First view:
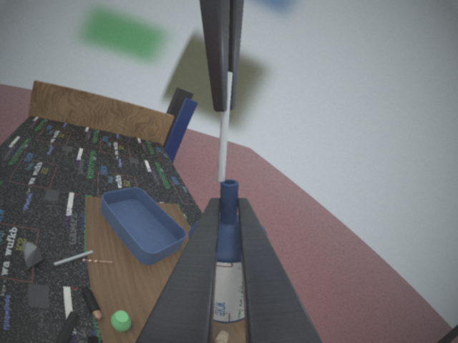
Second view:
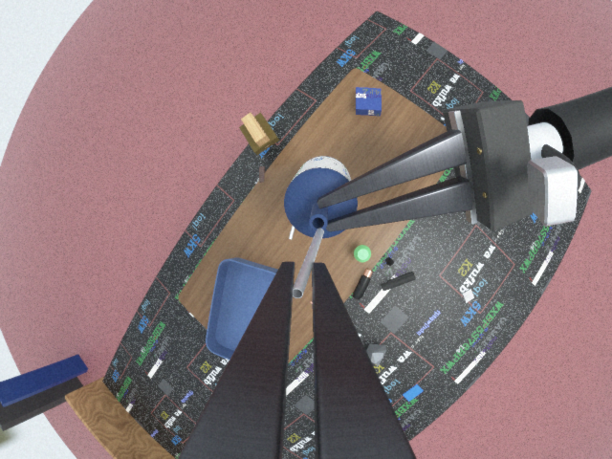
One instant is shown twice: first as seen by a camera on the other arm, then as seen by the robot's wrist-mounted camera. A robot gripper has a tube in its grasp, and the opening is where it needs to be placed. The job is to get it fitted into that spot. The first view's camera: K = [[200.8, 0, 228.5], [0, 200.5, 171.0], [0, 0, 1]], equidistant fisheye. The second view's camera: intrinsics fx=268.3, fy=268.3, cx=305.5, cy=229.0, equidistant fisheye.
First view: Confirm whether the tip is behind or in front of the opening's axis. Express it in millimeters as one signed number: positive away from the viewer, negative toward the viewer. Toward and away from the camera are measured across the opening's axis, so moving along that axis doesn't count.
0.7

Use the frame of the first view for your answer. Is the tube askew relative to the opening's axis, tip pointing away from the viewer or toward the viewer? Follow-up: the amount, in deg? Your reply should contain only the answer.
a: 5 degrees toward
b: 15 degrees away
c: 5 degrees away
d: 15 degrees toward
a

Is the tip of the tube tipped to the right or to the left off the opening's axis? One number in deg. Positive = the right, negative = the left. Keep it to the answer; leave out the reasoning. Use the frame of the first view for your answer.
-3
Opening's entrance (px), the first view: (229, 182)
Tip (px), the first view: (220, 180)
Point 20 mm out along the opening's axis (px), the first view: (230, 154)
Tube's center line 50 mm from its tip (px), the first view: (225, 108)
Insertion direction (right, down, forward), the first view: [-0.03, 0.96, 0.29]
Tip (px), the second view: (320, 231)
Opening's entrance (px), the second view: (318, 223)
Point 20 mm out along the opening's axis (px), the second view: (316, 234)
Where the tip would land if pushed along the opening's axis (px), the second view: (320, 231)
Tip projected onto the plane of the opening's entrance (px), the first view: (220, 181)

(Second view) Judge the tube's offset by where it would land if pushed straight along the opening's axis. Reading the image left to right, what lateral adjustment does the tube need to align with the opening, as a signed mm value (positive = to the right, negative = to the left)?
-2.0 mm
